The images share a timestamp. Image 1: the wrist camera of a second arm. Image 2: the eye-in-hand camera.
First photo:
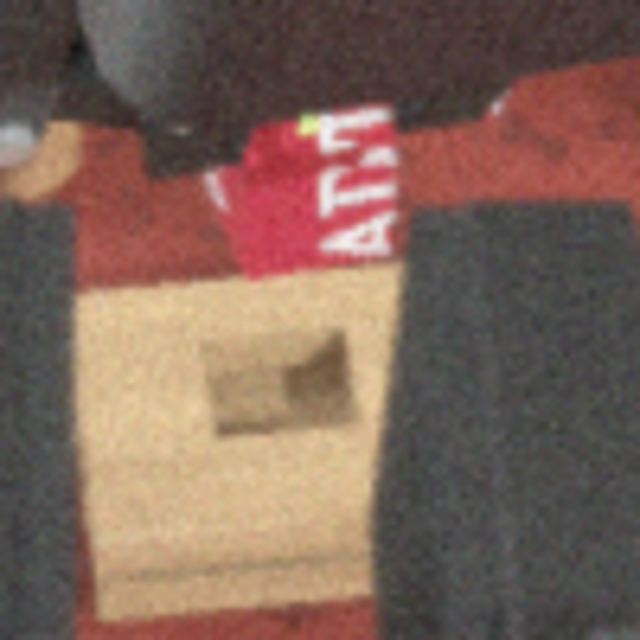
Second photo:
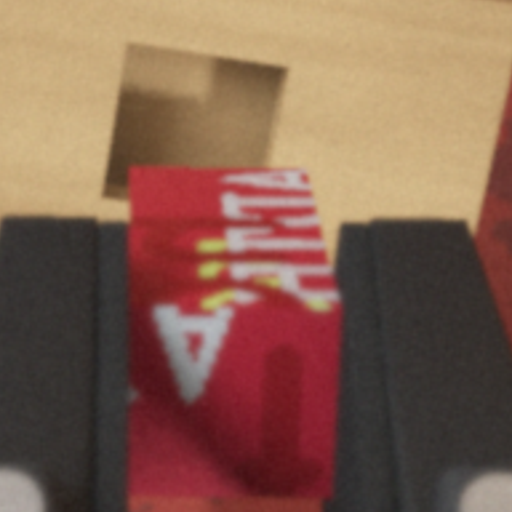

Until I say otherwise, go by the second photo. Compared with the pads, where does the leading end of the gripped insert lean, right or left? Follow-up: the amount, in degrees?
right, 1°
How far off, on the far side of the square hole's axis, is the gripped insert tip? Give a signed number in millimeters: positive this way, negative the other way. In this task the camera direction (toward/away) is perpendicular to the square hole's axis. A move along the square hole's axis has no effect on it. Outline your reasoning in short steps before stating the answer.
The second photo: leading end at (215, 250), square hole at (194, 133)
The first photo: leading end at (298, 220), square hole at (280, 381)
Let g be the gap along the axis, d the offset away from the second photo's camera, and s the offset to the right in the second photo
s ≈ 0.5 mm
In the second photo it looks 8.5 mm out along the axis: 0.26 g + 0.96 d - 0.01 s = 8.5
In the first photo it looks 13.5 mm out along the axis: 0.73 g - 0.62 d + 0.27 s = 13.5
Solving: g = 21.0 mm, d = 3.2 mm
So: 3.2
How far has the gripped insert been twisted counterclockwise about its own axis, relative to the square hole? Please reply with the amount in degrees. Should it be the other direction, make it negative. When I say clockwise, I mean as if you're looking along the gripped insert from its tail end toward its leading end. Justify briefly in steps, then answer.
Across its leading end, its midline runs from (128, 249) to (302, 251)
Matched to the square hole, that would run from (129, 237) to (301, 263)
So it's rolled about 9° counterclockwise
So: 9
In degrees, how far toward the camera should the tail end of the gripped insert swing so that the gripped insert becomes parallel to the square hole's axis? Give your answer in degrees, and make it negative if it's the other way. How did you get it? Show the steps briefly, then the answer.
Leading end at (215, 250)
20 mm back along its center line: (227, 362)
If it were straight, that would be at (229, 351)
The difference has a component of 10.3 px away from the camera
At about 14.93 px/mm, that's 10.3 / 14.93 = 0.7 mm
Its tail end leans asin(0.7 / 20) = 2° that way, so its leading end points toward the camera
So: 2
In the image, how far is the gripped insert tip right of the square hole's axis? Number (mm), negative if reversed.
0.5
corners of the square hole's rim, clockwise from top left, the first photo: (198, 339), (344, 325), (365, 424), (215, 439)
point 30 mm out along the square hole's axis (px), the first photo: (276, 115)
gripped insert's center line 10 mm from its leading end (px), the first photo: (297, 130)
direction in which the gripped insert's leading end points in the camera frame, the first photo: [0.06, 0.72, 0.69]
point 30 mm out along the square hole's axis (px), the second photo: (209, 251)
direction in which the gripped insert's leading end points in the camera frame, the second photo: [0.02, -0.37, 0.93]
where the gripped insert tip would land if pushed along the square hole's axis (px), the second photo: (204, 169)
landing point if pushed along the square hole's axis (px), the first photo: (300, 401)
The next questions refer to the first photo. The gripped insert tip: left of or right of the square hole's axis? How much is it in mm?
right, 1.7 mm
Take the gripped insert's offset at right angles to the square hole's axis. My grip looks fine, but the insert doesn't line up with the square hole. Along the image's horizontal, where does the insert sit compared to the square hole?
To the right of it.
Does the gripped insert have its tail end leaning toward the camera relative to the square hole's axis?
yes
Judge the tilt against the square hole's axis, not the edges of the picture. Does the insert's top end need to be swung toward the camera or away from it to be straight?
The top end needs to be swung away from the camera.
